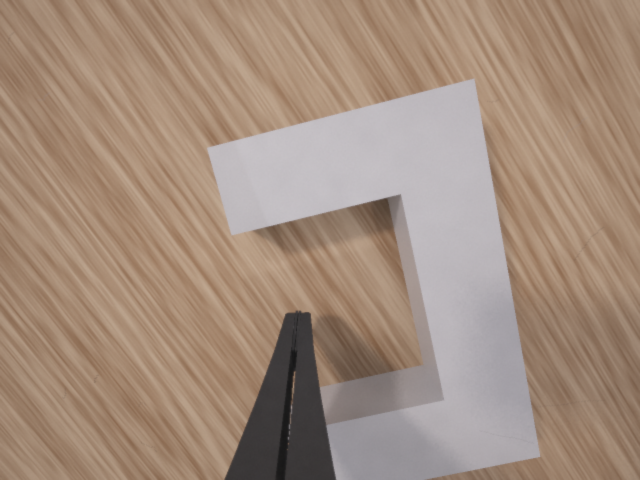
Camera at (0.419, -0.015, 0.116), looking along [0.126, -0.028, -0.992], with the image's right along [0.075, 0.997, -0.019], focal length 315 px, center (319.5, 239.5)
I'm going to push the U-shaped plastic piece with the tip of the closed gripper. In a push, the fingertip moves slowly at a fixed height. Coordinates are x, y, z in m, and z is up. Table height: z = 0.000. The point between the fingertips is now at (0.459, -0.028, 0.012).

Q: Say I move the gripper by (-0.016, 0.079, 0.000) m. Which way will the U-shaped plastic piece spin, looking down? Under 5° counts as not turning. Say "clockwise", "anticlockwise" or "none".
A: none

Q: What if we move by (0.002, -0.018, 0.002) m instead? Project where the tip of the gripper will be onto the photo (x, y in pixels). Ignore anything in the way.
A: (246, 331)

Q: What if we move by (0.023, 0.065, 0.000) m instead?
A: (490, 372)
